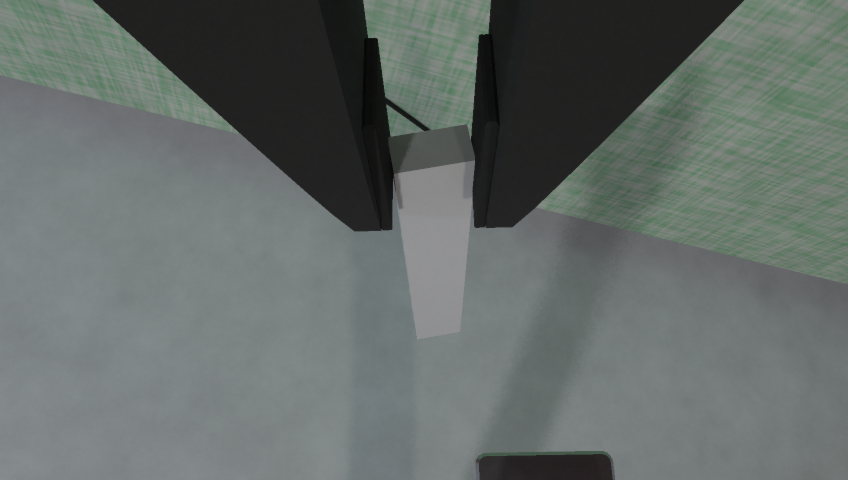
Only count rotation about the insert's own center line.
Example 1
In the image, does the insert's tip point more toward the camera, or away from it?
away
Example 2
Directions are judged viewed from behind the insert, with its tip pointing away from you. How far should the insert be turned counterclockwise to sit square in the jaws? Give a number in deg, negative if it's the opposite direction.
-9
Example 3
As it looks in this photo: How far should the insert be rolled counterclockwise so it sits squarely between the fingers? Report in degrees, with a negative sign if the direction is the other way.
-9
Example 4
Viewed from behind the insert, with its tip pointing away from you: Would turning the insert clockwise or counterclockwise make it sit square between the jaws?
clockwise
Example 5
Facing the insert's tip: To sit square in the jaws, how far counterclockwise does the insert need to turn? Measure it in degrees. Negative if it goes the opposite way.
9
